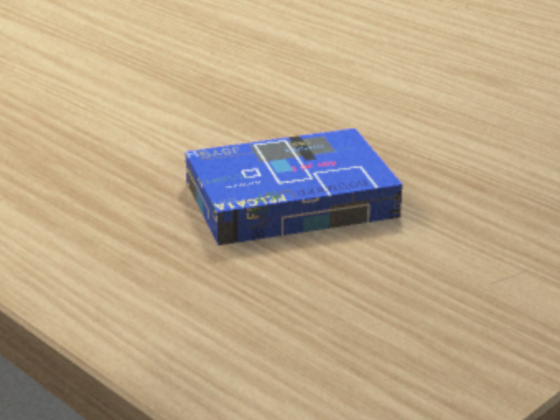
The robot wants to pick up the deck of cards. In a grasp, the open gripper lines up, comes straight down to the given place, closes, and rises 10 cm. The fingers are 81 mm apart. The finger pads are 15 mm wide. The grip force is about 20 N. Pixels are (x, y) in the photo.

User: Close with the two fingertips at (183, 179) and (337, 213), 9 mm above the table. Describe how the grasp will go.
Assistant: A finger hits the deck of cards on the way in.
